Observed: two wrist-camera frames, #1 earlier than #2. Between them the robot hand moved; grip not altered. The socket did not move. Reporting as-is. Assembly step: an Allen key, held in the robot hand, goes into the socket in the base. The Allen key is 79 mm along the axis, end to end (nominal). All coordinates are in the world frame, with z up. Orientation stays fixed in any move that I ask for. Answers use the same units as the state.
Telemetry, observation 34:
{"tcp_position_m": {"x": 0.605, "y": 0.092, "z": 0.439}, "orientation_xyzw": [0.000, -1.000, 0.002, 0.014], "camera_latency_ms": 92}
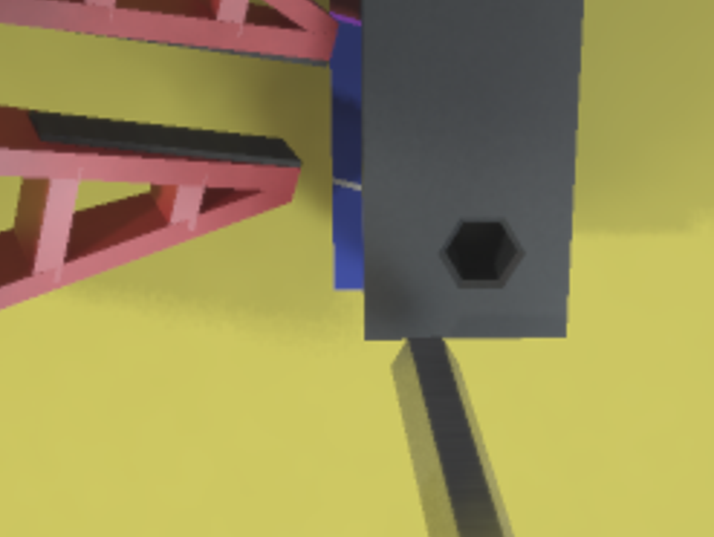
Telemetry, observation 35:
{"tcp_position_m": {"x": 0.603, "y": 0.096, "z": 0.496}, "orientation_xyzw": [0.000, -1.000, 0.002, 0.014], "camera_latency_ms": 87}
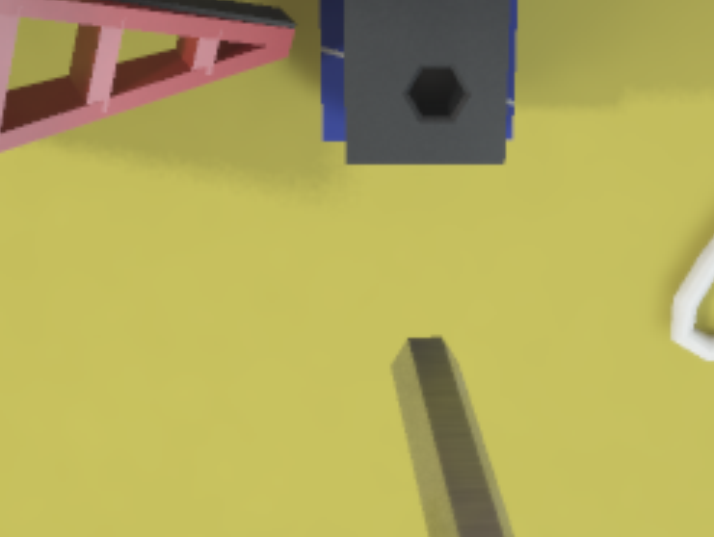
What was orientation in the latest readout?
[0.000, -1.000, 0.002, 0.014]
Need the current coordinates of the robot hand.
{"x": 0.603, "y": 0.096, "z": 0.496}
